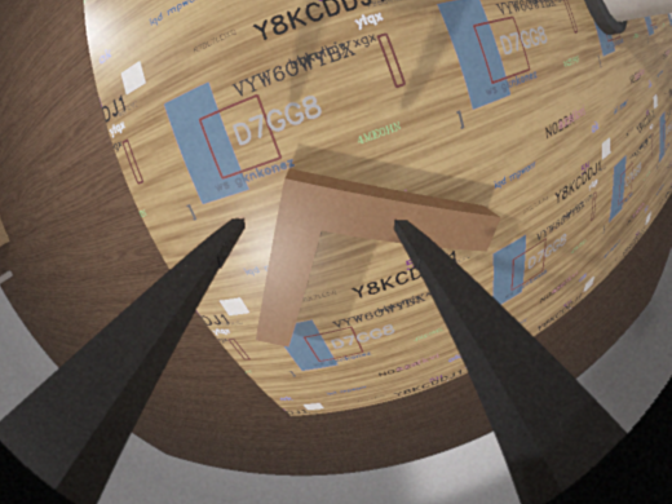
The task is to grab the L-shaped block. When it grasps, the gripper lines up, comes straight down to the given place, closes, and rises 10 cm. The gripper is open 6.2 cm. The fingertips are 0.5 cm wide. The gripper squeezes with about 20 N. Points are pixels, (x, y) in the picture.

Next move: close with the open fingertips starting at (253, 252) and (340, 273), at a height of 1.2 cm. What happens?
It's held firmly, and lifts cleanly.
